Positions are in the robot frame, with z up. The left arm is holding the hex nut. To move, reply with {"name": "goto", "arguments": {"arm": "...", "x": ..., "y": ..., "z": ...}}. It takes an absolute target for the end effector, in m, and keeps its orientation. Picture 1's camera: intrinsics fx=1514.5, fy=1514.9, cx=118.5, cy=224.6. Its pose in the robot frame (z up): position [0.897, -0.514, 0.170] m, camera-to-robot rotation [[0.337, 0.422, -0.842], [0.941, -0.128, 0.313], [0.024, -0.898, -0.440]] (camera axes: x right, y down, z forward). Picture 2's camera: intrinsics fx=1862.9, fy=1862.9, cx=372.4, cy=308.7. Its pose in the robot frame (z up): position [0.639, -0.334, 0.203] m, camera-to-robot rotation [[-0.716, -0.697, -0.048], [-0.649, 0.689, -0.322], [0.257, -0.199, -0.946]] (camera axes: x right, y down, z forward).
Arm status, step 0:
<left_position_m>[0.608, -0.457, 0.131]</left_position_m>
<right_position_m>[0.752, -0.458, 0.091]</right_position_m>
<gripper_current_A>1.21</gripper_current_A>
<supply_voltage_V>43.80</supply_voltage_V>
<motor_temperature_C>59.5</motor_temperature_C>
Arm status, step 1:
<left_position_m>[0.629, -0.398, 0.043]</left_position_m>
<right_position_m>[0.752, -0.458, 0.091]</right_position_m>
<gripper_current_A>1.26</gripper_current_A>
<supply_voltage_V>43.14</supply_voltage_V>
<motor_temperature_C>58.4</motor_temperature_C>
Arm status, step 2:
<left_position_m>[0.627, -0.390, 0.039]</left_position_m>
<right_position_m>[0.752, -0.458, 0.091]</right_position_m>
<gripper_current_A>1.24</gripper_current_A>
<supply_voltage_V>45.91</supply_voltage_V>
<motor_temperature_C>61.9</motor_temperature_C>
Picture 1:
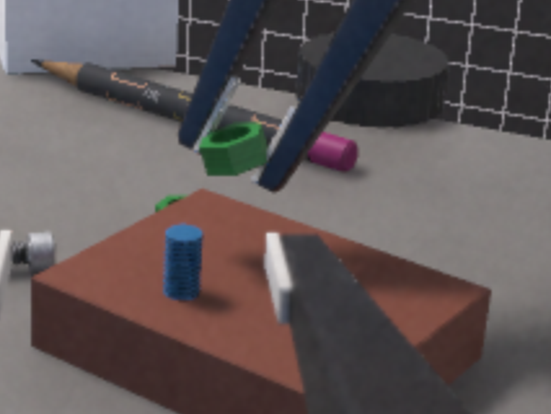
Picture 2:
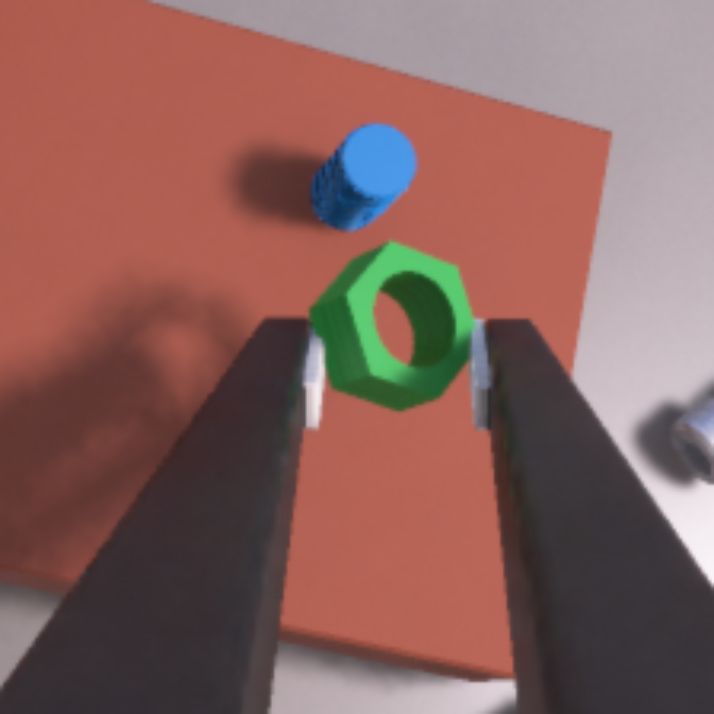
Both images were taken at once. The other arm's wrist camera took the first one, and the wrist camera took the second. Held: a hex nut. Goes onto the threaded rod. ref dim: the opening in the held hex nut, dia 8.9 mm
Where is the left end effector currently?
[0.627, -0.390, 0.039]

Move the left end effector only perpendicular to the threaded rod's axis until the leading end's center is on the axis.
{"name": "goto", "arguments": {"arm": "left", "x": 0.638, "y": -0.406, "z": 0.039}}

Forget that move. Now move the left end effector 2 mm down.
{"name": "goto", "arguments": {"arm": "left", "x": 0.627, "y": -0.390, "z": 0.037}}
